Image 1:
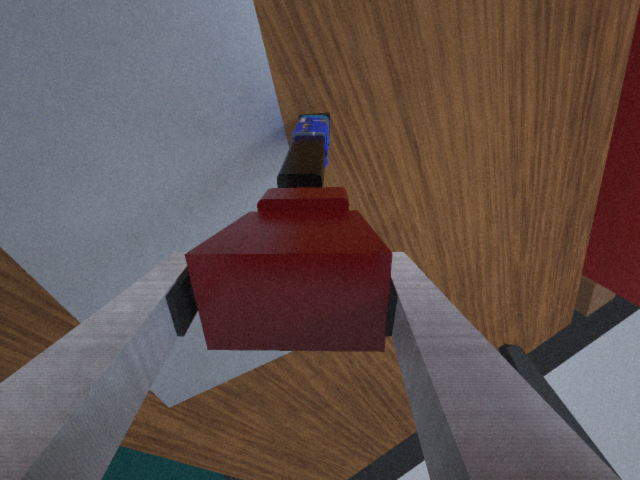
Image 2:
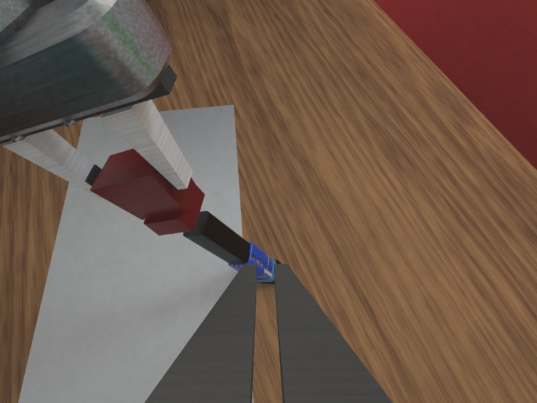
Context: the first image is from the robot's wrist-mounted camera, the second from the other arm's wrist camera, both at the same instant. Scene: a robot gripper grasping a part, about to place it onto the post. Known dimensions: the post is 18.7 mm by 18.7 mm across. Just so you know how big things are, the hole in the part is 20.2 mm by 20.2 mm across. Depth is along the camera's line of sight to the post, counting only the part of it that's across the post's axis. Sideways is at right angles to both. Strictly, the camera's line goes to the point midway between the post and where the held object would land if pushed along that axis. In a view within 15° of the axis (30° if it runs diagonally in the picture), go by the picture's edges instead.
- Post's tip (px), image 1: [299, 195]
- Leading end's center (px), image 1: [307, 225]
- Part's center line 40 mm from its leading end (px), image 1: [295, 284]
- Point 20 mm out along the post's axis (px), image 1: [295, 217]
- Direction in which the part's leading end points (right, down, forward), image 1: [0.04, -0.42, 0.91]
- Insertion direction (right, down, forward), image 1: [0.03, -0.54, 0.84]
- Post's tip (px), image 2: [195, 223]
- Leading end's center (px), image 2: [181, 214]
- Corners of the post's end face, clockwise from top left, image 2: [187, 213], [209, 210], [204, 234], [182, 236]
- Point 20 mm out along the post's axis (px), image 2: [177, 211]
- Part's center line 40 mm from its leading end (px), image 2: [139, 174]
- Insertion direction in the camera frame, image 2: [0.42, 0.46, 0.78]
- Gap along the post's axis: 20.6 mm
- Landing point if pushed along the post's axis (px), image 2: [200, 227]
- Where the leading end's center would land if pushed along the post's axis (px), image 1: [311, 201]
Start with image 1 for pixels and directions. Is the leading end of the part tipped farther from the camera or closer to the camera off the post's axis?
Farther
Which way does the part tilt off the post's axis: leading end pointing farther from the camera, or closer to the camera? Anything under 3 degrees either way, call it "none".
Farther
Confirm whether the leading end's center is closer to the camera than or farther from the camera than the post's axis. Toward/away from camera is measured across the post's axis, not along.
Farther
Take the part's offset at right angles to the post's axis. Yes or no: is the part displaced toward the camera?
No
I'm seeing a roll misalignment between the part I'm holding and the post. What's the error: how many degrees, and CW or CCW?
2° CCW
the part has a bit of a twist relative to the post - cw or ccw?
ccw
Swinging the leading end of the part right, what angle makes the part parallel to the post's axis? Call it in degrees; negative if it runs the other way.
-2
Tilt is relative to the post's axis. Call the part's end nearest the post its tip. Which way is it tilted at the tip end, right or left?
right
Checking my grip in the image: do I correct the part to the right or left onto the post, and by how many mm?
Left, 5.2 mm
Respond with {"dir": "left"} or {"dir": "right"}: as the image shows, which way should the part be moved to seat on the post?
{"dir": "left"}
